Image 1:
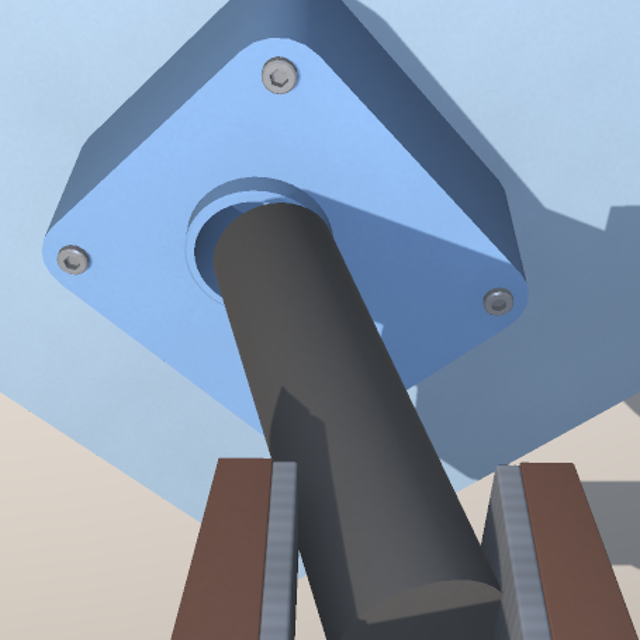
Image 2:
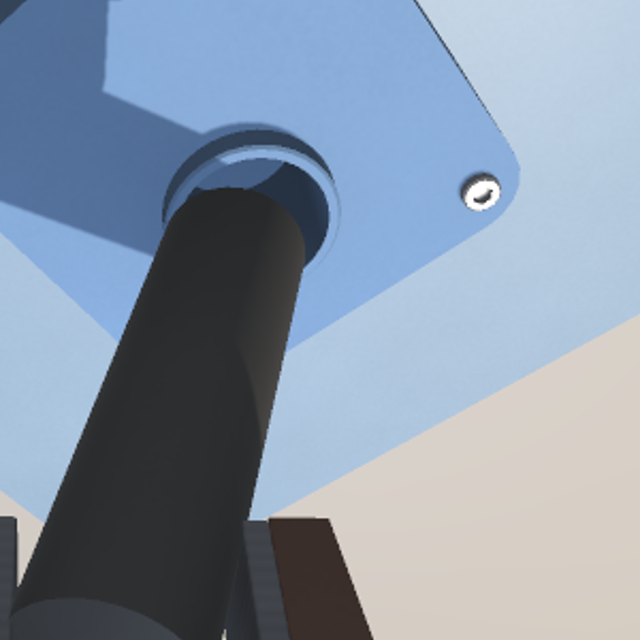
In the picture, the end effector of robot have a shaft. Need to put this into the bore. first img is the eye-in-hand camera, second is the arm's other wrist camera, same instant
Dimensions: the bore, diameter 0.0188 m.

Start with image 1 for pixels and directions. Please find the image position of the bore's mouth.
(258, 257)
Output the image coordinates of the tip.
(274, 256)
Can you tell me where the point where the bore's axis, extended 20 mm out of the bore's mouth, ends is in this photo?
(248, 345)
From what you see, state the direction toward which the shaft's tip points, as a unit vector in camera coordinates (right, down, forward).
[-0.27, -0.66, 0.70]
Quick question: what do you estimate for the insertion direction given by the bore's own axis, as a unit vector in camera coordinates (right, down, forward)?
[0.00, -0.68, 0.73]
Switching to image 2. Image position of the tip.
(233, 251)
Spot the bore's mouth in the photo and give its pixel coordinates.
(252, 227)
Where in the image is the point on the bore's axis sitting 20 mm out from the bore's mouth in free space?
(274, 323)
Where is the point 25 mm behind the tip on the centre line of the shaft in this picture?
(195, 373)
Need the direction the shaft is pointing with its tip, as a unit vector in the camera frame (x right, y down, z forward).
[0.27, -0.65, 0.71]
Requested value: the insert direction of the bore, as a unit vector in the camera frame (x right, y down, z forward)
[0.00, -0.68, 0.73]
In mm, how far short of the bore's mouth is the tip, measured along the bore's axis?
3 mm
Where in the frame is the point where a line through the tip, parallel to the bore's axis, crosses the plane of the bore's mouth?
(230, 240)
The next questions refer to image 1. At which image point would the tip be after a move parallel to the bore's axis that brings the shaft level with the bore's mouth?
(275, 246)
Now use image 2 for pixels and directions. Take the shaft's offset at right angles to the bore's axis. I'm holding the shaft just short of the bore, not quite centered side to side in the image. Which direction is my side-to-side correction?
Rightward.
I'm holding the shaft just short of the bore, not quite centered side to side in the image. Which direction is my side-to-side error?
Leftward.
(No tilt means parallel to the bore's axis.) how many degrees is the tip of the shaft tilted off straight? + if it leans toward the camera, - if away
-5°
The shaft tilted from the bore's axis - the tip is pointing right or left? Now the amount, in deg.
right, 15°
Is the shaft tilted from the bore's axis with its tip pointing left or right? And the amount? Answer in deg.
right, 15°
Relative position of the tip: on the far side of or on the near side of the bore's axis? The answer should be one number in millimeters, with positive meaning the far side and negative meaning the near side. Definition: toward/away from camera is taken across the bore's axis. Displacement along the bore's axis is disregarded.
1
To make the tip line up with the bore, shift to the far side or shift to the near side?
near side
